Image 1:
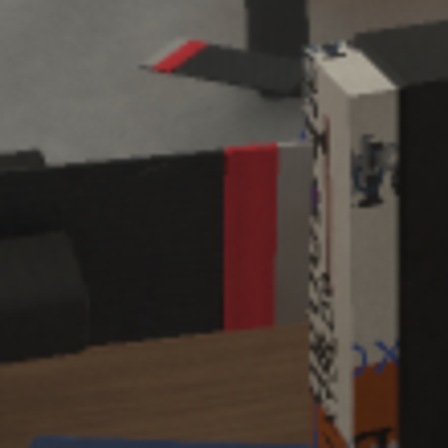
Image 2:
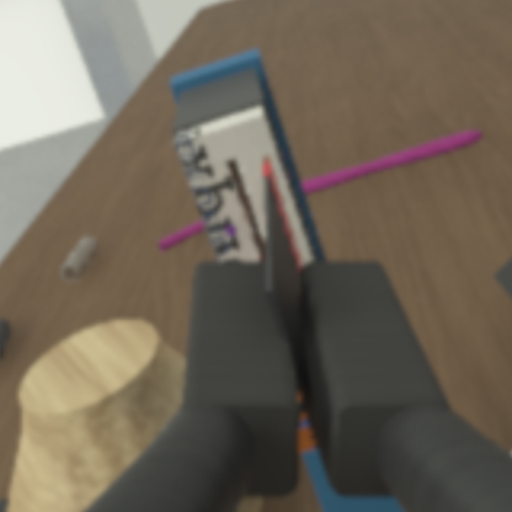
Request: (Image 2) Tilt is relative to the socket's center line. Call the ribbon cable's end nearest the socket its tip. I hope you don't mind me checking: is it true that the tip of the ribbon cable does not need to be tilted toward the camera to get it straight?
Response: No
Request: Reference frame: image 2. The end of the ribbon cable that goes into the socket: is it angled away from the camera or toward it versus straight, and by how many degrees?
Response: Away from the camera, 2.2°
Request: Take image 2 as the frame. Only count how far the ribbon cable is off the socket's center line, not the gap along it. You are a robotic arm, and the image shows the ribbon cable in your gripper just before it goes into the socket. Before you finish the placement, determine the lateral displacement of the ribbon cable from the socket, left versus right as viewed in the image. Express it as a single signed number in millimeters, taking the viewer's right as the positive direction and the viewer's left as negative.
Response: +5 mm
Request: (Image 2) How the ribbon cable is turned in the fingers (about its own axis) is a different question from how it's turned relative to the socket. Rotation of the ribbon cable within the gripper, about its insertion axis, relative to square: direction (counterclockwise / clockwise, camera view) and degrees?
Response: counterclockwise, 17.5°
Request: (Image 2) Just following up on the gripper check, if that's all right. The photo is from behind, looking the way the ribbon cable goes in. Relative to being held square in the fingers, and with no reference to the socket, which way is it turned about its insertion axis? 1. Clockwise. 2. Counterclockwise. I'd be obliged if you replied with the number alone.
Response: 2
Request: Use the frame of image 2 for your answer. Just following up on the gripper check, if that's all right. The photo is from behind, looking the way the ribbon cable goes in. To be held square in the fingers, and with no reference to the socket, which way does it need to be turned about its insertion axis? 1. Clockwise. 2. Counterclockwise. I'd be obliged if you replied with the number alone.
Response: 1
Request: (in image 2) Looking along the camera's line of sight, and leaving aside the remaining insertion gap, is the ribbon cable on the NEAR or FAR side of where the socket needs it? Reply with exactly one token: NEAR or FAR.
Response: NEAR
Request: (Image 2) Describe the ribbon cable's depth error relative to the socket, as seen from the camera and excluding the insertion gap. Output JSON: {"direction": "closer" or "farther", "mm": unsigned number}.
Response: {"direction": "closer", "mm": 1}
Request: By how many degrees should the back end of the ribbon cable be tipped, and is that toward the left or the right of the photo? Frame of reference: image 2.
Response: 3.0°, toward the right.
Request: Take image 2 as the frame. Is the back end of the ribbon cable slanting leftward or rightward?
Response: It slants leftward.
